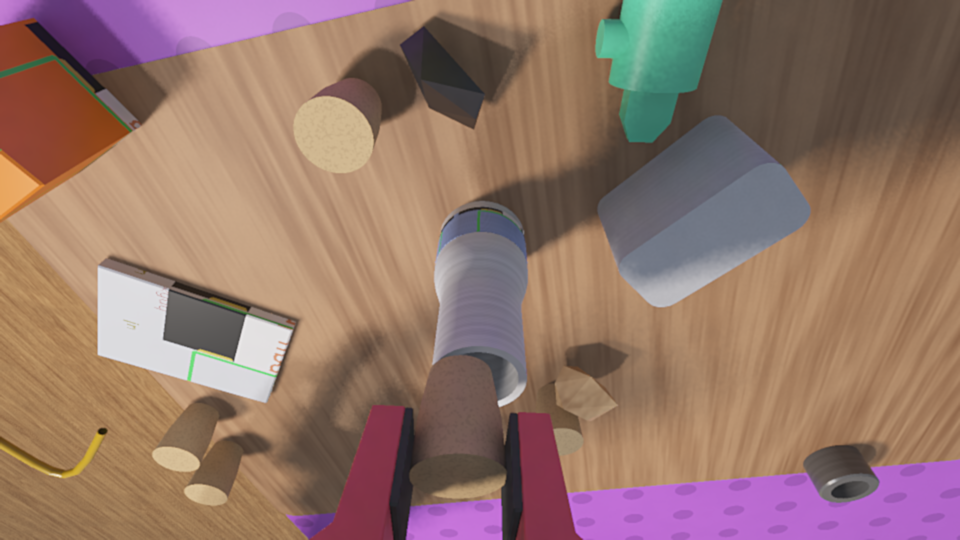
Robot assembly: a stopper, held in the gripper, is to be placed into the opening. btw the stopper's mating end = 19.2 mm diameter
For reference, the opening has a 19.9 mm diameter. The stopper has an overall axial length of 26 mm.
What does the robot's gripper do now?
Swing the stopper's back end 4.6° closer to the camera, pivoting on its leading end. Shift the stopper 4.7 mm right and 2.5 mm farther from the camera. Then guide it straight in.
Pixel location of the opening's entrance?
(478, 379)
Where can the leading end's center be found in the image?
(460, 374)
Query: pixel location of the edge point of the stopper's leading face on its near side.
(460, 355)
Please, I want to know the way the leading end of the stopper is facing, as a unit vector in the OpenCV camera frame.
[-0.01, -0.67, 0.74]
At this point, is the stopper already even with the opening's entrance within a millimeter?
yes
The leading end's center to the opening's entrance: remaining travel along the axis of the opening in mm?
0.8 mm
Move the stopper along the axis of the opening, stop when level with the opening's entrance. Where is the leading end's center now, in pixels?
(460, 372)
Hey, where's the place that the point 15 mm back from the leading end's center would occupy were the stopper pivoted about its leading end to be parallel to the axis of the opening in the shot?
(457, 427)
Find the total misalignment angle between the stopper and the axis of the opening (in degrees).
5.0
